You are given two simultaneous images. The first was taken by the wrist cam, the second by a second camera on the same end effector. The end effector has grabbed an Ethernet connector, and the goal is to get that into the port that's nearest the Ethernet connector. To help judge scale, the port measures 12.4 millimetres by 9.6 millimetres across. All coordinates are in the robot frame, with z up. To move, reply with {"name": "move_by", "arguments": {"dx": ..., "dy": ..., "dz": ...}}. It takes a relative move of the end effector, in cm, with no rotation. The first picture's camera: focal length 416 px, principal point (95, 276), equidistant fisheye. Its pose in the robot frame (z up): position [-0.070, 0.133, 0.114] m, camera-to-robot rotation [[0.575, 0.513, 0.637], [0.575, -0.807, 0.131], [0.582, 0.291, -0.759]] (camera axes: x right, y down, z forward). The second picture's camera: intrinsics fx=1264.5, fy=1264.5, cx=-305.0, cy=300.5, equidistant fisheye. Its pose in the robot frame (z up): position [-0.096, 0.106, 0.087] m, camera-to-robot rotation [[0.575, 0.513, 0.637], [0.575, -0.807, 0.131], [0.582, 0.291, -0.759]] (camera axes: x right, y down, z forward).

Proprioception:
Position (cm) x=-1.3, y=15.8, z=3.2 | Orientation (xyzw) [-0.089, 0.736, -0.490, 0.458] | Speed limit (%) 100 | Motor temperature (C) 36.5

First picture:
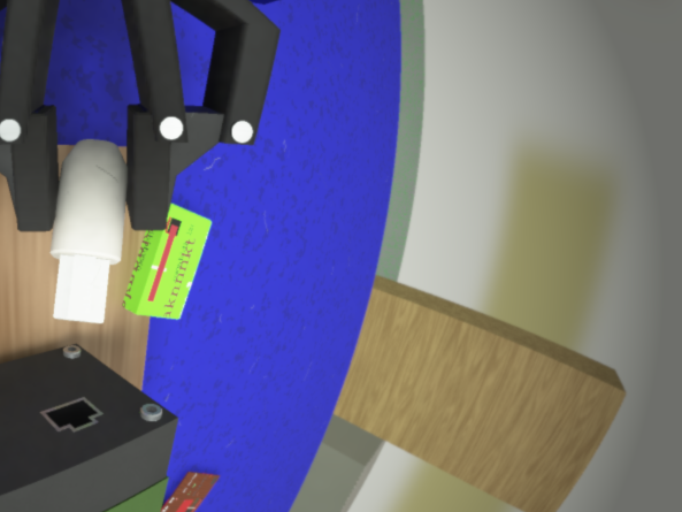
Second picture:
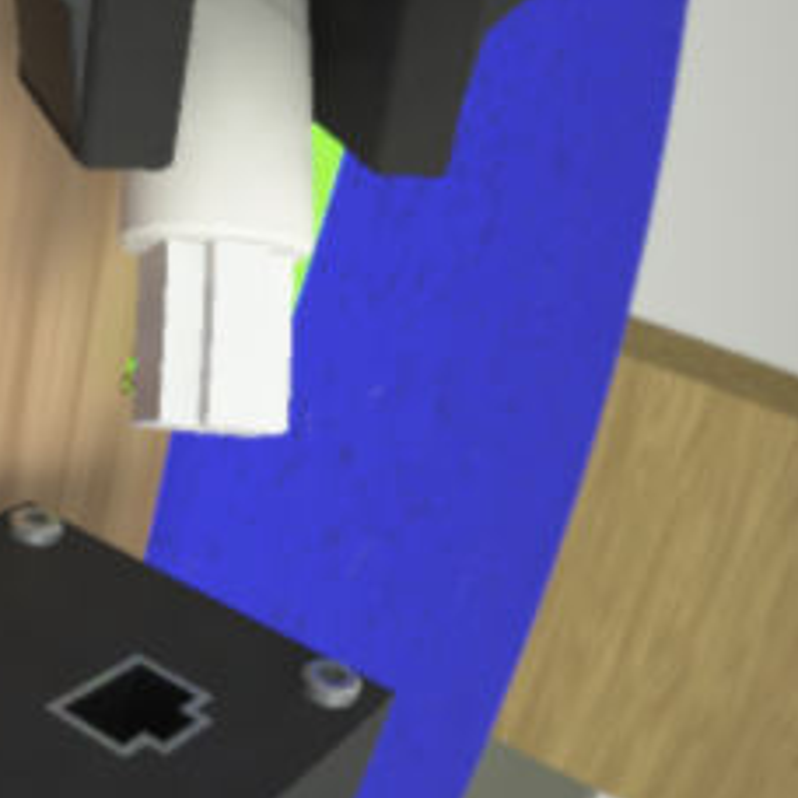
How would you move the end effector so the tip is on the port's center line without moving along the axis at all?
{"name": "move_by", "arguments": {"dx": 0.0, "dy": 0.0, "dz": -0.1}}
